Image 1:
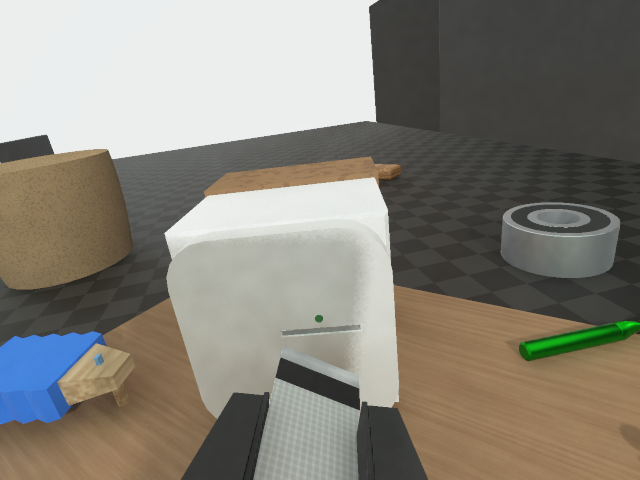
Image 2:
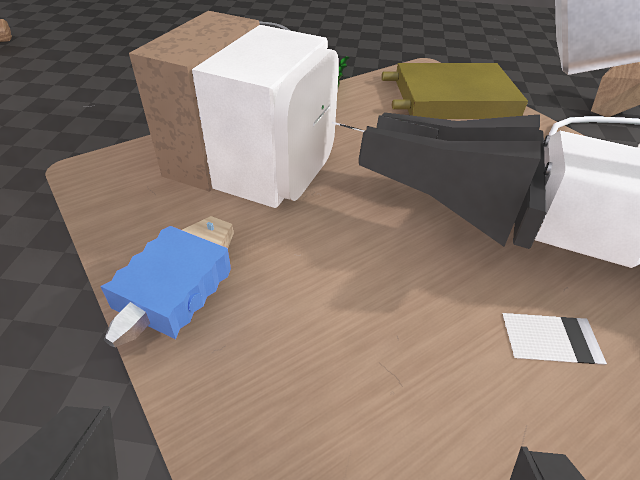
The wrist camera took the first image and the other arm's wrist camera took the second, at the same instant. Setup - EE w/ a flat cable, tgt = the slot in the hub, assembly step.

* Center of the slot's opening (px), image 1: [320, 331]
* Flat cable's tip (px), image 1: [321, 361]
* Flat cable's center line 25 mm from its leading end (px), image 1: [311, 462]
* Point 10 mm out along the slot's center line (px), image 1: [319, 357]
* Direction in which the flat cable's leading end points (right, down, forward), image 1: [0.07, -0.40, 0.91]
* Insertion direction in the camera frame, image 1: [0.04, -0.38, 0.92]
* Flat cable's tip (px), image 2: [338, 123]
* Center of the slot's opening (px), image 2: [322, 114]
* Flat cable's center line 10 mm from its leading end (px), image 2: [358, 129]
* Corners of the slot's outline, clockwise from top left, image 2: [330, 104], [330, 106], [313, 126], [313, 123]
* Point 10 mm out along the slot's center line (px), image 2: [342, 119]
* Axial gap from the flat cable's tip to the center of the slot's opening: 8.2 mm
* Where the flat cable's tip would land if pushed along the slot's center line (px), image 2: [321, 119]
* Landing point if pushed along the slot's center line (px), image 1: [322, 339]
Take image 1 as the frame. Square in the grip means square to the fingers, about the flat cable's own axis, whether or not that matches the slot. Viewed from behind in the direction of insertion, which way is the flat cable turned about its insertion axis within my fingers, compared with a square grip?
Clockwise
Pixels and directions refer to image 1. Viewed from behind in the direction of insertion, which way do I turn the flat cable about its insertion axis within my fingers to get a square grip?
Anticlockwise
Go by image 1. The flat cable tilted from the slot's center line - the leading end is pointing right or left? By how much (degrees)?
Right, 1°
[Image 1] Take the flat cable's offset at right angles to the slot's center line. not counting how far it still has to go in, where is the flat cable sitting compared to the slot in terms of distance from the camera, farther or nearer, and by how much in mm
farther, 2.6 mm
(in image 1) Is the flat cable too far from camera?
Yes
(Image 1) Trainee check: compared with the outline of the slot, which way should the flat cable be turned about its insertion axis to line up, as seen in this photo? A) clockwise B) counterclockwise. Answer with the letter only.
B
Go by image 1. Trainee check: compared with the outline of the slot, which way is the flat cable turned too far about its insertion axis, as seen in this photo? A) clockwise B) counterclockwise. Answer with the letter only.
A
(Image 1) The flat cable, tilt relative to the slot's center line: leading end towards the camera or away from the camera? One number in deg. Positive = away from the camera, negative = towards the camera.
-1
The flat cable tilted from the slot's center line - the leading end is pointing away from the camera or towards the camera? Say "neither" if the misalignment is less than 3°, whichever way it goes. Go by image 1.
neither
